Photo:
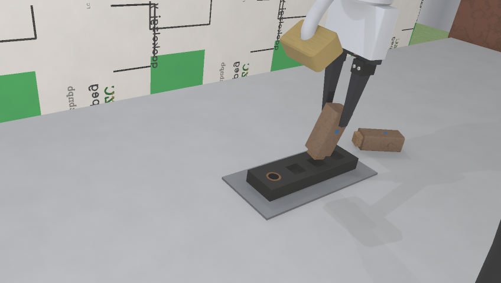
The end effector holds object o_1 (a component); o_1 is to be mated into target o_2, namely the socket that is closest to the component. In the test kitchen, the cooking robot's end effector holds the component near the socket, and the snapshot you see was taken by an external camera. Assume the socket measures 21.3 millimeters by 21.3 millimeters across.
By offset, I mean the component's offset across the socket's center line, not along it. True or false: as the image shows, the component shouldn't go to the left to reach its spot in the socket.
True
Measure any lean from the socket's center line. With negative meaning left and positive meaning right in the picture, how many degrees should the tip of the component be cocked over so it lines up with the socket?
13°
